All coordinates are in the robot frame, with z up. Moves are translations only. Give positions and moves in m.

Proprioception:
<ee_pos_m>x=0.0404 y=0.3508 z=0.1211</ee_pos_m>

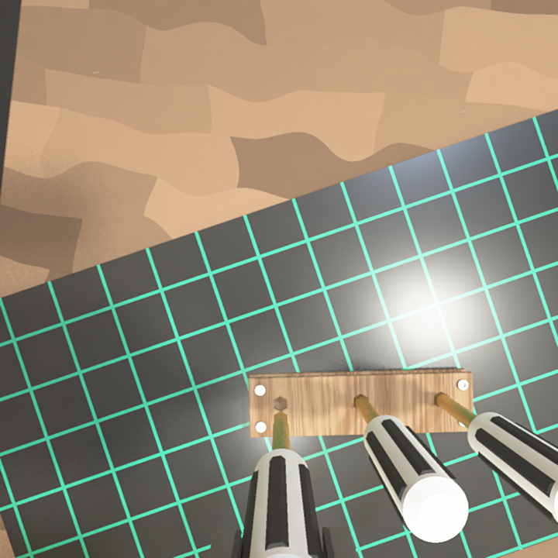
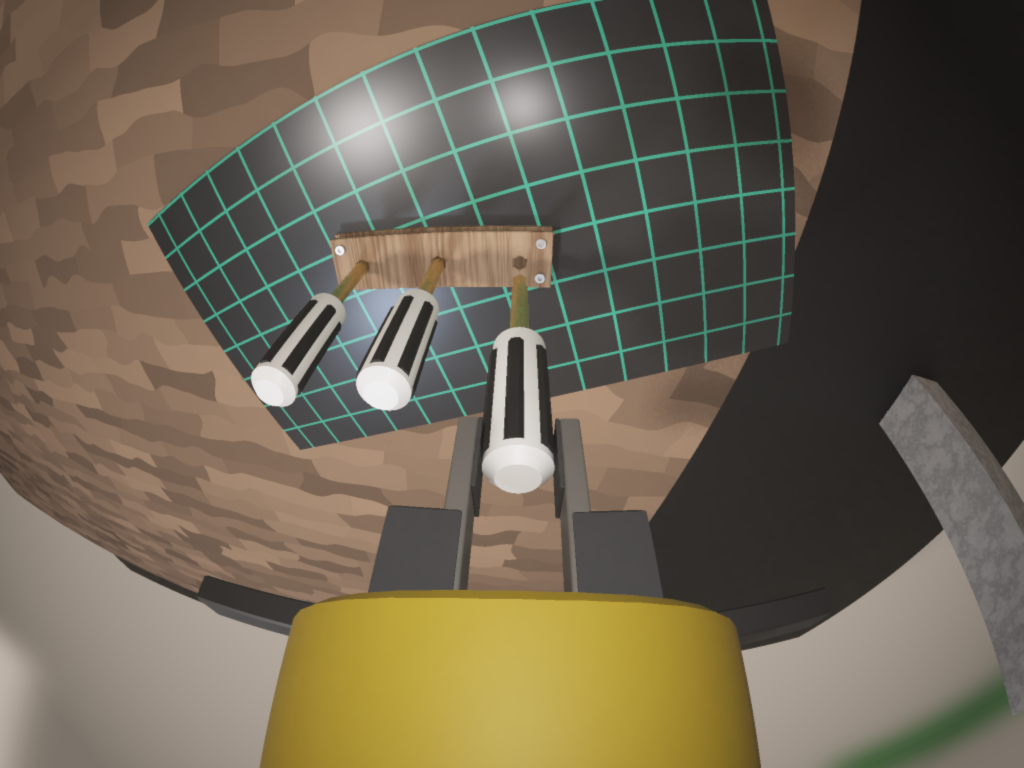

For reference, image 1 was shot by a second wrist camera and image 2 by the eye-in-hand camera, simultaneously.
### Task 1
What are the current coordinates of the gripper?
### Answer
x=0.0404 y=0.3508 z=0.1211
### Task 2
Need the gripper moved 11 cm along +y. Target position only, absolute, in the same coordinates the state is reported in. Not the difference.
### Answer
x=0.0404 y=0.4608 z=0.1211
